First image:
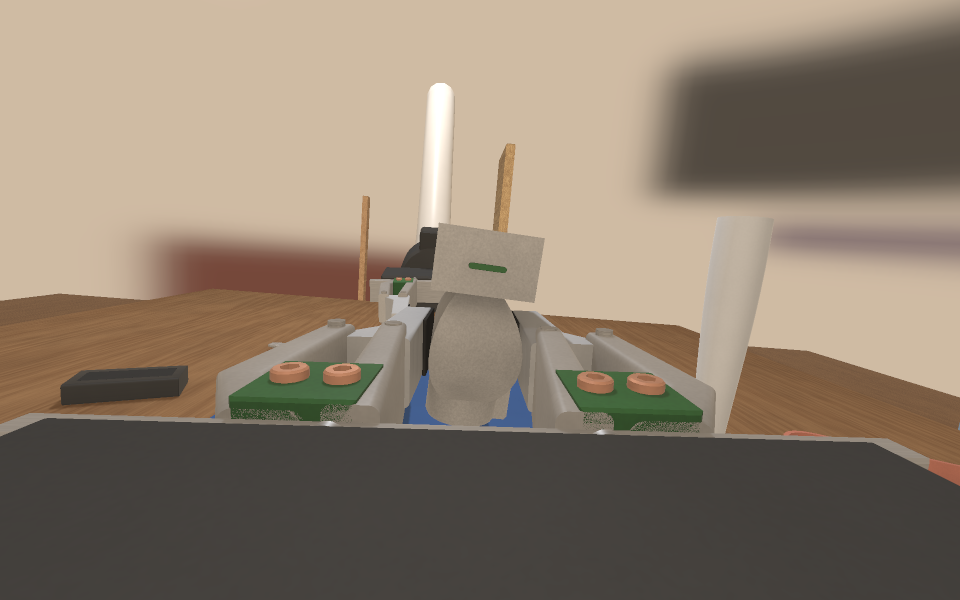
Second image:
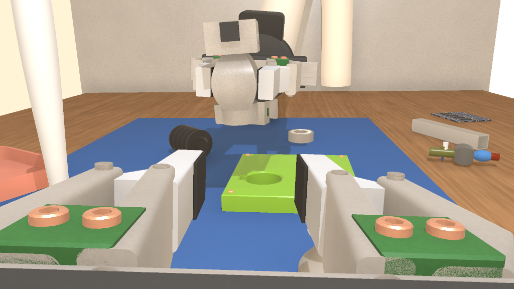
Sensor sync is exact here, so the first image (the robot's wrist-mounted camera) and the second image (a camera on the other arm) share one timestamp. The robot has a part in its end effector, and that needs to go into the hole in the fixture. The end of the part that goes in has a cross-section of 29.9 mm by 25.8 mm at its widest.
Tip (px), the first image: (459, 411)
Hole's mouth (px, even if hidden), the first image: (409, 527)
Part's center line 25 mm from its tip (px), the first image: (468, 346)
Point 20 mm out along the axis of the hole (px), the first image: (413, 477)
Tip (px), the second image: (240, 121)
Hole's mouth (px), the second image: (263, 177)
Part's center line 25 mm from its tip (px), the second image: (237, 85)
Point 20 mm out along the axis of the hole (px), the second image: (263, 151)
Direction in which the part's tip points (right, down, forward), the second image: [0.07, 0.97, 0.25]
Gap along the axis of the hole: 0.0435 m
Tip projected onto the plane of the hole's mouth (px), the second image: (242, 180)
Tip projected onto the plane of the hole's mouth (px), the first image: (450, 517)
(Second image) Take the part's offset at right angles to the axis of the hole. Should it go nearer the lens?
No
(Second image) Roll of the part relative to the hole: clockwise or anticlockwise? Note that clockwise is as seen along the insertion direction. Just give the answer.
Anticlockwise
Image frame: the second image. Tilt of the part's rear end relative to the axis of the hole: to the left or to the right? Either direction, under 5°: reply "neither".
neither
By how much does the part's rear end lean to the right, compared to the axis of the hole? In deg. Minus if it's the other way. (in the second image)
-3
